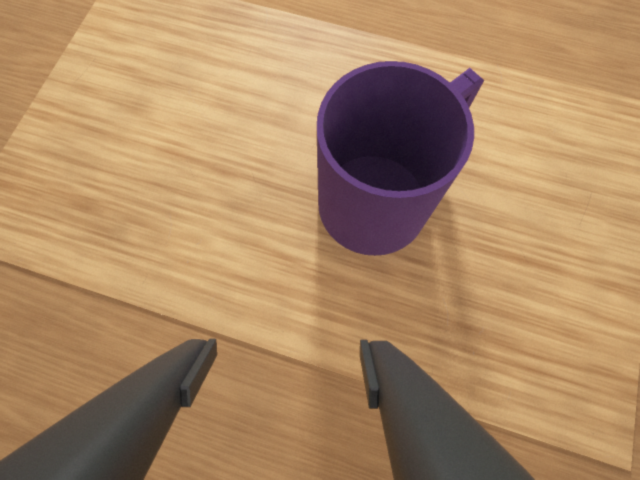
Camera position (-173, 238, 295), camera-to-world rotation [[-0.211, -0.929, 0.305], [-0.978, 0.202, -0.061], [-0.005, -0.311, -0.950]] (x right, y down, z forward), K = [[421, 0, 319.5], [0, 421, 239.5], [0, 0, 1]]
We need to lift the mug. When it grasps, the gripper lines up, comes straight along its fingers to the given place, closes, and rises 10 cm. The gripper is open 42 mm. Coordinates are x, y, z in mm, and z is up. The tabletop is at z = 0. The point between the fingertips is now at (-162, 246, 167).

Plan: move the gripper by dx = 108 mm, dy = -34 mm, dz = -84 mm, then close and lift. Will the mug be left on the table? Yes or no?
No

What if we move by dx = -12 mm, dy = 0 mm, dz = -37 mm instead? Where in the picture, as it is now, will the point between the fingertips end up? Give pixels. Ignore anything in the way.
(301, 386)

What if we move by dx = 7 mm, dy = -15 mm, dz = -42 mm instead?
(330, 327)

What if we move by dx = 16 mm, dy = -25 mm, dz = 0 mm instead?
(357, 278)

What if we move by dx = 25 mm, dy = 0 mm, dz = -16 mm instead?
(278, 277)
